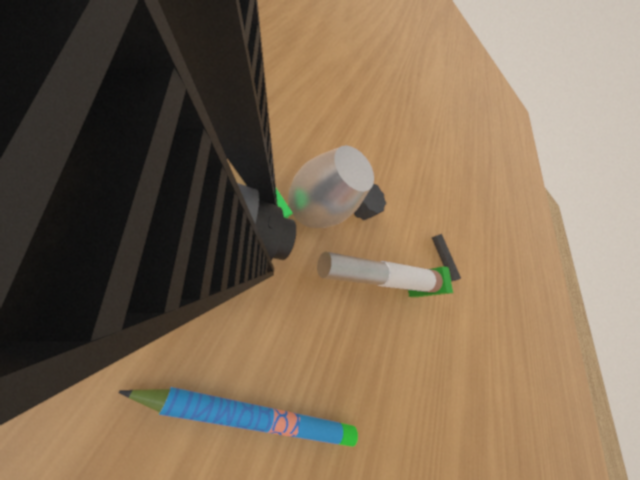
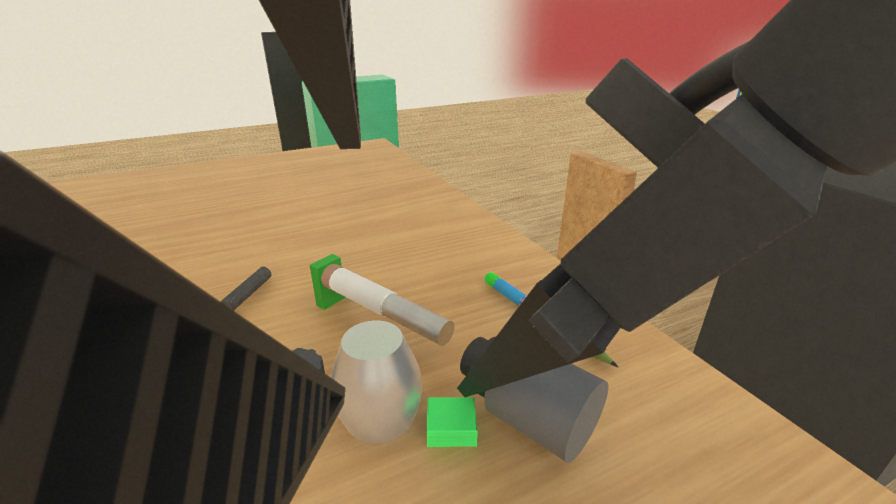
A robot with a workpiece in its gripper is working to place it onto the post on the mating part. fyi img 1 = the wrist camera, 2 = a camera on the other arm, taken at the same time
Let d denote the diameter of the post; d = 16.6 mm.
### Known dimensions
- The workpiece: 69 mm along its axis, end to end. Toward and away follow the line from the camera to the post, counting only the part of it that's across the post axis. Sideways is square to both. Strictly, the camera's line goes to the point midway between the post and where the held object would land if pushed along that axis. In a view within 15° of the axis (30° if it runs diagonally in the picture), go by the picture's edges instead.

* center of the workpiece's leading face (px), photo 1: (287, 239)
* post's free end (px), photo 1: (324, 264)
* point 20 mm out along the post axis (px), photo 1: (294, 260)
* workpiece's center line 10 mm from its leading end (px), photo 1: (270, 235)
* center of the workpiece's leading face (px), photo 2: (473, 355)
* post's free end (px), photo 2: (446, 333)
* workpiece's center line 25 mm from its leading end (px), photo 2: (509, 376)
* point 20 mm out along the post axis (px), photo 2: (473, 346)
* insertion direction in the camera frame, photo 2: [-0.78, -0.30, 0.55]
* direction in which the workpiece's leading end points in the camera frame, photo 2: [-0.74, -0.32, 0.59]
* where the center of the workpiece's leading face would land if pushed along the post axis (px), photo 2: (436, 336)
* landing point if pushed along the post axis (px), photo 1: (327, 247)
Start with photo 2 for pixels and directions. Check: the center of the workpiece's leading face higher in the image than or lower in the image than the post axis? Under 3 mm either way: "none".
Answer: lower
